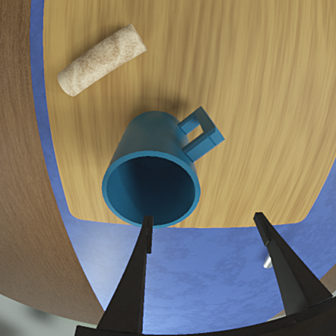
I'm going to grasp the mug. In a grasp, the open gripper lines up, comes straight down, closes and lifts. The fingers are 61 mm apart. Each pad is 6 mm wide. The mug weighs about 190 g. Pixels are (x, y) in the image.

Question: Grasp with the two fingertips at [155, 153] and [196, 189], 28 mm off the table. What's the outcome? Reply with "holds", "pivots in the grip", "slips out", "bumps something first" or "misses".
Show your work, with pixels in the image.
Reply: Way in: clear.
The fingers overlap it by 62 mm from their tips.
Width at the pads: 3 mm
Once gripped, the pads press on it head-on.
Weight: about 190 g
Center of mass: [159, 155], 33 mm horizontally from the middle of where it's gripped
The pads can hold that.
Answer: holds
